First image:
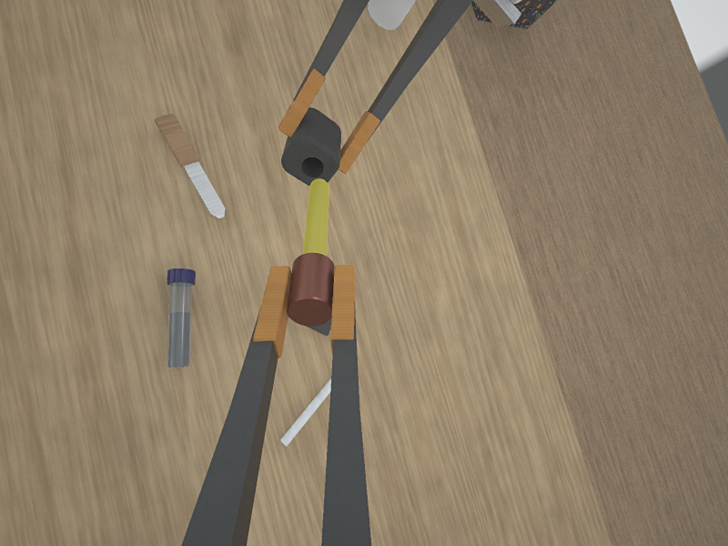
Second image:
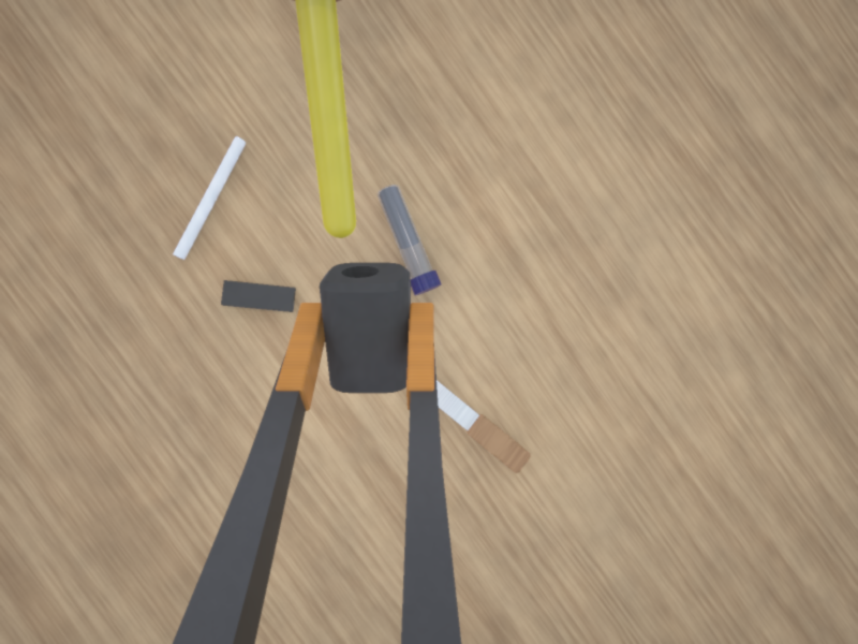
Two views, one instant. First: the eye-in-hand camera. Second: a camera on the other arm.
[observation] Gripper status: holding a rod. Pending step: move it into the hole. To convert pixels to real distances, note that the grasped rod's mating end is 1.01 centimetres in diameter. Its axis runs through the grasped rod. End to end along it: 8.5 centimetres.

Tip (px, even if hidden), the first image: (319, 183)
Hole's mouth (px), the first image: (312, 167)
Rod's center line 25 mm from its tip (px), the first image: (317, 212)
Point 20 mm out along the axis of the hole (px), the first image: (309, 187)
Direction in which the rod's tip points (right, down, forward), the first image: [-0.04, -0.71, 0.70]
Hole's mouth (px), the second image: (360, 271)
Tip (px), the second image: (341, 237)
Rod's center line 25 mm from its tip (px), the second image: (332, 151)
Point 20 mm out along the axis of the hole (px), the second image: (356, 208)
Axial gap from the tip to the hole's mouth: 11.3 mm
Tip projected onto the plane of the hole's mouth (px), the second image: (344, 272)
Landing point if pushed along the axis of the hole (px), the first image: (321, 172)
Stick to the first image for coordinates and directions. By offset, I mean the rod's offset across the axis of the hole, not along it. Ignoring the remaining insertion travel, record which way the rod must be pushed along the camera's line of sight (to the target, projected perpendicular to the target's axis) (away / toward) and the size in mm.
Toward, 1.9 mm
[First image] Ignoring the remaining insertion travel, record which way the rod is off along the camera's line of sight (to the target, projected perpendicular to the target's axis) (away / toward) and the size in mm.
Away, 1.9 mm
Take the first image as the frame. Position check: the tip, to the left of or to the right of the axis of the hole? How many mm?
4.8 mm right
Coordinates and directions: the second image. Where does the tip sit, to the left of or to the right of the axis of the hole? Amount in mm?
5.1 mm left
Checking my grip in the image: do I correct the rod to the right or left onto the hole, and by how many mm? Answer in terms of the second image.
Right, 5.1 mm
